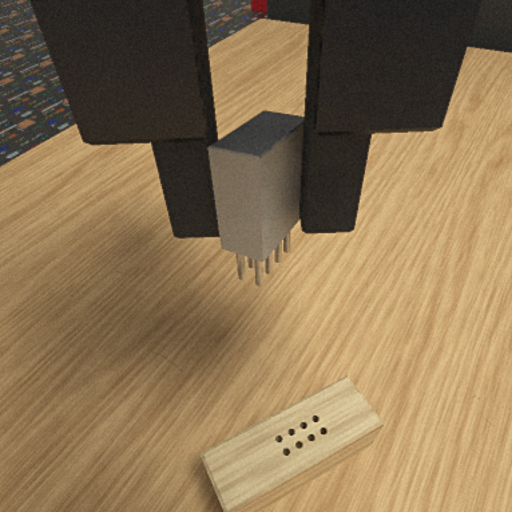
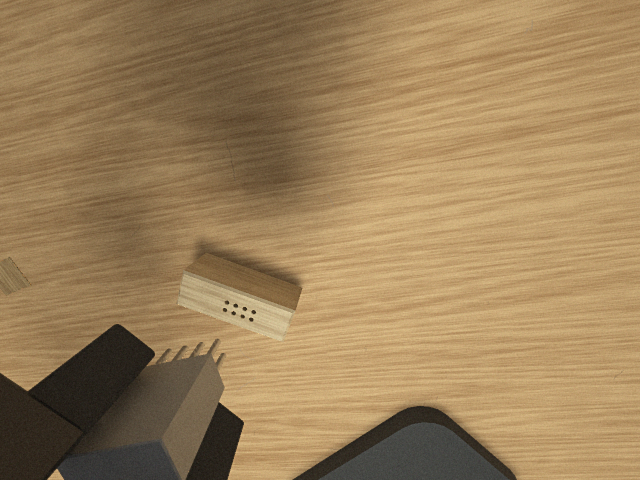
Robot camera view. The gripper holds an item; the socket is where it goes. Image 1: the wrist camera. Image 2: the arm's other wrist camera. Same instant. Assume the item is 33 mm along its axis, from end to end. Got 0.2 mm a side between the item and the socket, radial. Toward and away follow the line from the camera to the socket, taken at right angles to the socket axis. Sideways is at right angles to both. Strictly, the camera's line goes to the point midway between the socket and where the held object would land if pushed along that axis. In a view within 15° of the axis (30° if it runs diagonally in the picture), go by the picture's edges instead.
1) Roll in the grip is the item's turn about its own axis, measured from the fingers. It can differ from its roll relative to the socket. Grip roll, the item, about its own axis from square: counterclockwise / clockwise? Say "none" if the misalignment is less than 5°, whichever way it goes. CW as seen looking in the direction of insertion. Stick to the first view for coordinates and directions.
Clockwise
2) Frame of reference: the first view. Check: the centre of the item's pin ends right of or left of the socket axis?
Left
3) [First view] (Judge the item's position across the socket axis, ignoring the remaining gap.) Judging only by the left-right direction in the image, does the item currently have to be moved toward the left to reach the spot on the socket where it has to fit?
No
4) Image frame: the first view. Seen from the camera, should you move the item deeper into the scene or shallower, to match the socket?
Shallower
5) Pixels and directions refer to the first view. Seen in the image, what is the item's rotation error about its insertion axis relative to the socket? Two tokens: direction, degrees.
anticlockwise 32.9
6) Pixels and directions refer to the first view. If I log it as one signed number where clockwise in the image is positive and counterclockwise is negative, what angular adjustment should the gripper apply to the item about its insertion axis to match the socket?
32.9°
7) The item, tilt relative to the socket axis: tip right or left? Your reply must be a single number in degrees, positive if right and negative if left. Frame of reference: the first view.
-0.3
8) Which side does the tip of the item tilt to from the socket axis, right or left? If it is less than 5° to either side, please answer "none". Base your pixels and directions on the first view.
none
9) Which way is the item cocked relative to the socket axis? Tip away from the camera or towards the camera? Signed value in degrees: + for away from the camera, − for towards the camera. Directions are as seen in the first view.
-6.4
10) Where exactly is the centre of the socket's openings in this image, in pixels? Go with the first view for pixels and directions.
[301, 434]
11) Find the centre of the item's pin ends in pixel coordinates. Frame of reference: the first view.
[265, 263]
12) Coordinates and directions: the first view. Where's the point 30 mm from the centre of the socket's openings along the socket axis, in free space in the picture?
[306, 399]
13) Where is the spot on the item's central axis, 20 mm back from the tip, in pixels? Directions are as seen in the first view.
[263, 192]
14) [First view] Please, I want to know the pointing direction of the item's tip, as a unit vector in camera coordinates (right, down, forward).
[0.04, 0.67, 0.74]
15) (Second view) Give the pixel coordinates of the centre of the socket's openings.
[239, 311]
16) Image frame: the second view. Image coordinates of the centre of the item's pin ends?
[196, 353]
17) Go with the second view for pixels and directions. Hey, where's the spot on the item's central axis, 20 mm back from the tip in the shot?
[158, 411]
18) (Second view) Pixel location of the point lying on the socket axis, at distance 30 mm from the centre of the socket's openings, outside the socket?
[213, 350]
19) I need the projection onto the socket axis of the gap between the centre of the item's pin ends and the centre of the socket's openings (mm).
59 mm
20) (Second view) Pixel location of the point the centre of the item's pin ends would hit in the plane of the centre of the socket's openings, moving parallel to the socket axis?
[257, 269]
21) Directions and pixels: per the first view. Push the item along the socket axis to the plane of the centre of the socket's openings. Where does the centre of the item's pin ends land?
[270, 370]
